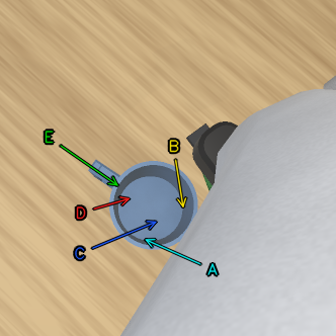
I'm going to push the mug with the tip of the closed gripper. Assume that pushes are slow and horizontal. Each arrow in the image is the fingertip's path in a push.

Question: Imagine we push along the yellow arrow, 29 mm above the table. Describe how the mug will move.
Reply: It slides, and turns clockwise by about 45° (seen from above).
